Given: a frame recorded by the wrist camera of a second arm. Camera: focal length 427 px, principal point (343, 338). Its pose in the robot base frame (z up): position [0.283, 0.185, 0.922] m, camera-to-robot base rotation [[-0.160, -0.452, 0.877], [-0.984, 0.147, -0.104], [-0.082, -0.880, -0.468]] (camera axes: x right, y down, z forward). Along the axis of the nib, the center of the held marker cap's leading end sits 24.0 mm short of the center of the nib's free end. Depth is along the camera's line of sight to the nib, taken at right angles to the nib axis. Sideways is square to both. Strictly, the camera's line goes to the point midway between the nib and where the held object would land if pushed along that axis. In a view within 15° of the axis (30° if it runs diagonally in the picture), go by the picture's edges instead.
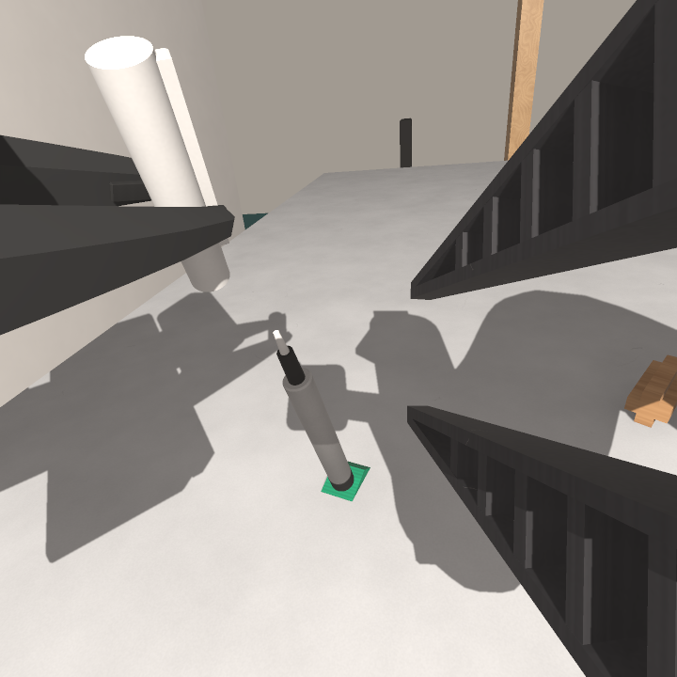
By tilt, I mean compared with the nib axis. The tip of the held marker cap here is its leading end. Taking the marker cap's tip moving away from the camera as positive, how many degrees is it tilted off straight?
18°
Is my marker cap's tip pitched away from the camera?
Yes.
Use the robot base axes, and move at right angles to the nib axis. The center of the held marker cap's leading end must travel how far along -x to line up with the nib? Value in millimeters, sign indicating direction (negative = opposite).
2
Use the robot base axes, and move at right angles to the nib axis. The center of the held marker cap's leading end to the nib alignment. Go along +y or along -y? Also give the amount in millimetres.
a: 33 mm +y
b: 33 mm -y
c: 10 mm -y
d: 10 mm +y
c
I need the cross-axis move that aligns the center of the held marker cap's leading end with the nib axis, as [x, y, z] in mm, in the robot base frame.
[-1.6, -10.3, 1.5]
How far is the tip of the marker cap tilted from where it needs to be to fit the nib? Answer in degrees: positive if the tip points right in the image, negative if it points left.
-5°
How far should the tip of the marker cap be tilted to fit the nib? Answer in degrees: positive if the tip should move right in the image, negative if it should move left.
+5°
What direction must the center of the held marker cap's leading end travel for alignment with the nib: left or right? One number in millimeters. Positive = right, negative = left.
10
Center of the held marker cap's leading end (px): (210, 277)
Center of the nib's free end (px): (275, 332)
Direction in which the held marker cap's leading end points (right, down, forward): [0.00, 0.52, 0.85]
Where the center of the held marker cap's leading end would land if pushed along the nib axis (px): (243, 338)
